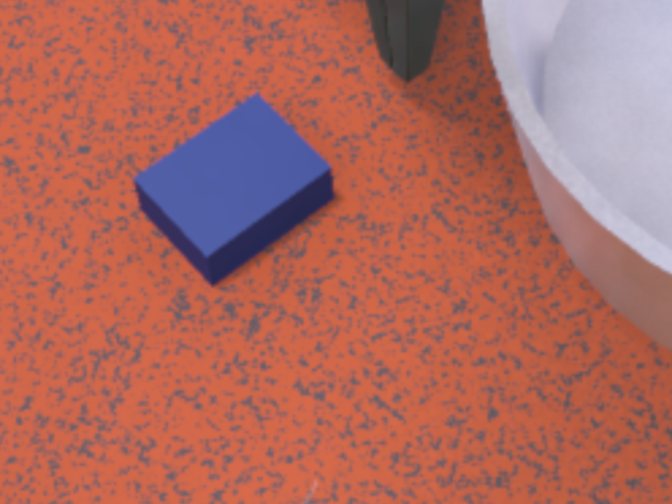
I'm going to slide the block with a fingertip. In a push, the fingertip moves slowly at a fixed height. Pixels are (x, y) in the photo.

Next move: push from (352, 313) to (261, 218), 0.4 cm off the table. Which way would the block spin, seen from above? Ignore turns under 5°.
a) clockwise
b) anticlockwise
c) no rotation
c
